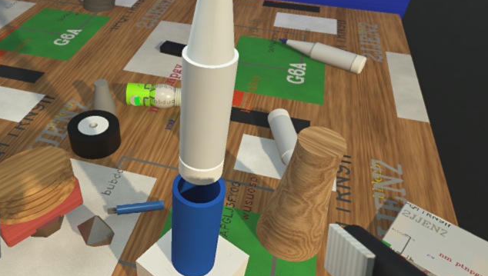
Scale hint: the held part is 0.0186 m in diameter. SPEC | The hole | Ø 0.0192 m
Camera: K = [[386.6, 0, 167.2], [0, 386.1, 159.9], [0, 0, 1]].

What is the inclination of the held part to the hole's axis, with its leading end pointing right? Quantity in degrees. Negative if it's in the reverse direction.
0
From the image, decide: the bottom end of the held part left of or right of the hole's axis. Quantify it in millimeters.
0.0 mm
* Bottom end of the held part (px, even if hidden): (200, 170)
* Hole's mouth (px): (198, 186)
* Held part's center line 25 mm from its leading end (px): (204, 124)
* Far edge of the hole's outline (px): (200, 171)
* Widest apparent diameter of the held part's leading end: 39 px
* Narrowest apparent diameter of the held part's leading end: 27 px
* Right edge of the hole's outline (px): (220, 188)
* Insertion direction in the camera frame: [0.00, 0.73, 0.69]
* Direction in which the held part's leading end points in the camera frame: [0.00, 0.73, 0.69]
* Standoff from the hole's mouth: 10.3 mm
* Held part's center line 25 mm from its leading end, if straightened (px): (204, 124)
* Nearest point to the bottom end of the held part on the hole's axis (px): (200, 170)
